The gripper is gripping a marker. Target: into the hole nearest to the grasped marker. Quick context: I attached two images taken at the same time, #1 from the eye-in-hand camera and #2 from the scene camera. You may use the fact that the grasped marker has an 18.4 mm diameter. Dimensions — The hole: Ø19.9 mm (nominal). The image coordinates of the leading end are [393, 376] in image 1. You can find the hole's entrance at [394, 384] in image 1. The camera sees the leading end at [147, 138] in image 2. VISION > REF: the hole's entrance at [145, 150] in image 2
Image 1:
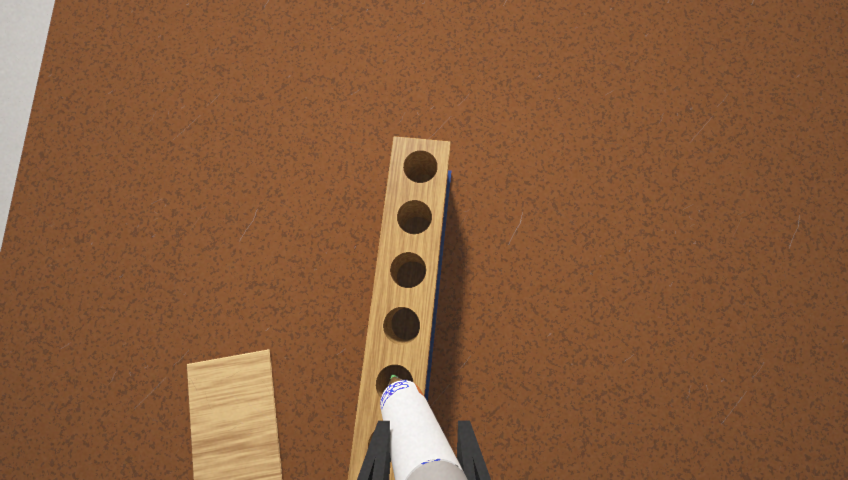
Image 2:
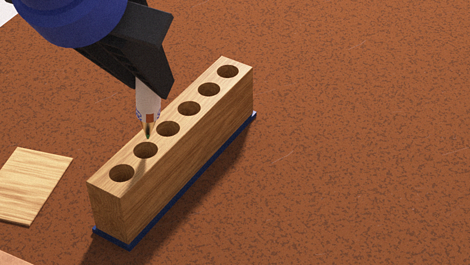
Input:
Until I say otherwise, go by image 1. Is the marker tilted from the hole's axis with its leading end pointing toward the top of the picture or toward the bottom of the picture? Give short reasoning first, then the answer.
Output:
Leading end at [393, 376]
50 mm back along its center line: [407, 418]
If it were straight, that would be at [379, 397]
The difference has a component of 21.5 px toward the bottom of the picture
At about 2.81 px/mm, that's 21.5 / 2.81 = 7.7 mm
Its tail end leans asin(7.7 / 50) = 9° that way, so its leading end points toward the top of the picture
So: up
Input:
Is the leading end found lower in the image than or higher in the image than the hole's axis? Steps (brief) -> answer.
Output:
Leading end at [393, 376], hole at [394, 384]
Gap along the axis ≈ 8.5 mm
Pushed straight in, it lands at [394, 374]
Its miss has a component of 10.2 px toward the top of the picture
Scale that way ≈ 2.0 px/mm
Offset = 10.2 / 2.0 = 5.1 mm
So: higher
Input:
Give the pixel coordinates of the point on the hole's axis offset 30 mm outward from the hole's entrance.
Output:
[387, 396]
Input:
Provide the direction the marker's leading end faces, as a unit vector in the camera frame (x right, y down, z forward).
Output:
[-0.19, 0.03, 0.98]
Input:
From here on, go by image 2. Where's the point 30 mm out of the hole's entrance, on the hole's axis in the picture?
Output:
[141, 121]
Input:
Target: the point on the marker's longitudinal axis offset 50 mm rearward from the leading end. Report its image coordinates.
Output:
[148, 100]
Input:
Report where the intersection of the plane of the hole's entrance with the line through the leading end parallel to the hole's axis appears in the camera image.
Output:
[148, 146]
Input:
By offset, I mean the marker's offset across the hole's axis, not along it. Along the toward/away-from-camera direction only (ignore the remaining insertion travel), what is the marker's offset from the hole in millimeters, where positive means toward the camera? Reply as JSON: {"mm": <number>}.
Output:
{"mm": -4.1}
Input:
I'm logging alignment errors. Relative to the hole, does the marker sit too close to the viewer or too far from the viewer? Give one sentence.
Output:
It sits too far from the viewer.
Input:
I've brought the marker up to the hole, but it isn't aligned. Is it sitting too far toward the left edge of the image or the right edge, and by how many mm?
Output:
The right edge, 3.0 mm
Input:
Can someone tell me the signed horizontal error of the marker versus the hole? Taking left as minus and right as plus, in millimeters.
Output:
+3.0 mm
